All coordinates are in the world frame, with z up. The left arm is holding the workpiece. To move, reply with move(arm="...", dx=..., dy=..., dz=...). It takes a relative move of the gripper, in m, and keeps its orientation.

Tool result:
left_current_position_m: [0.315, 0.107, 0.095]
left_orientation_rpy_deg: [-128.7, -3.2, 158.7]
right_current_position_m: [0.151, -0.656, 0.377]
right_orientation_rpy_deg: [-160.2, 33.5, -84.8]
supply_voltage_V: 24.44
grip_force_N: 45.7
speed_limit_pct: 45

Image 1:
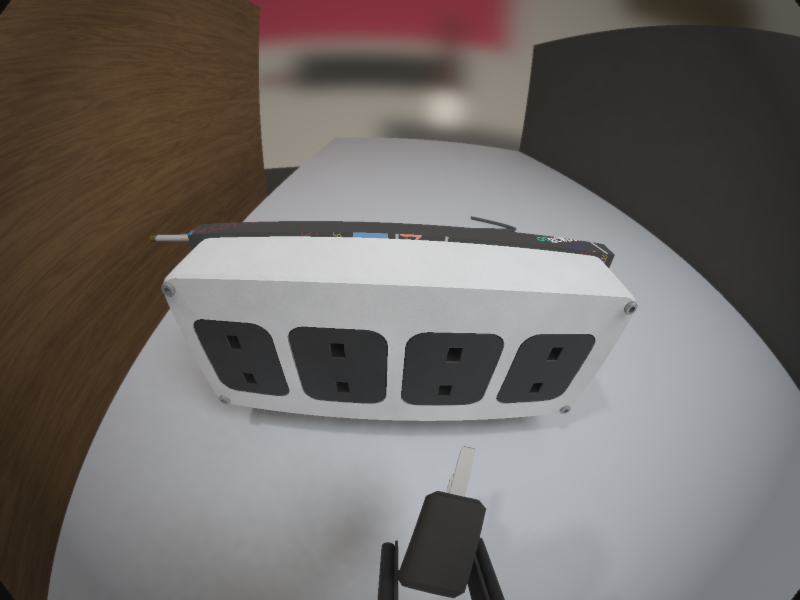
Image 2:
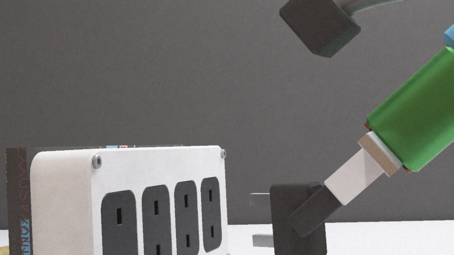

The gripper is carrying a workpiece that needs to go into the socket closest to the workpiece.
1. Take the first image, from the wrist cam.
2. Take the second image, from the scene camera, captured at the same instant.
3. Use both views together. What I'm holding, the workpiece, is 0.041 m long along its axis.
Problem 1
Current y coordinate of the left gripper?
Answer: 0.107
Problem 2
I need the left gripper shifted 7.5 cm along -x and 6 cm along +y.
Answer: move(arm="left", dx=-0.075, dy=0.060, dz=0.000)
